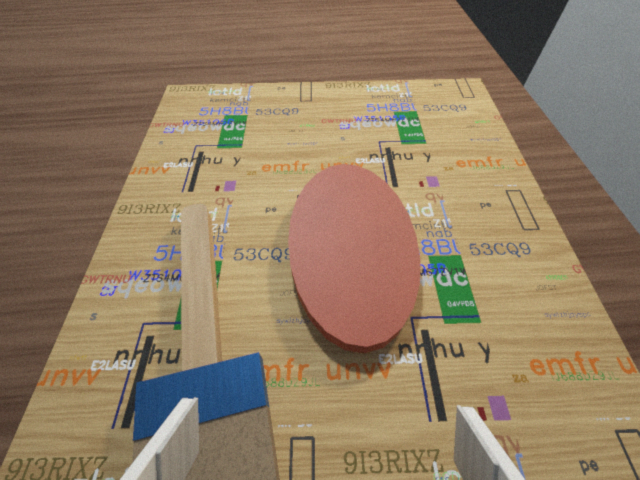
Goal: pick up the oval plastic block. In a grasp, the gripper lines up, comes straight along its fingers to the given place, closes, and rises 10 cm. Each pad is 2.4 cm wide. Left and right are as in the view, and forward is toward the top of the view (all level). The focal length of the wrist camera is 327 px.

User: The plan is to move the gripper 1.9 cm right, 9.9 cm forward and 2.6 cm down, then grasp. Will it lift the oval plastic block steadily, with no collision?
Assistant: Yes
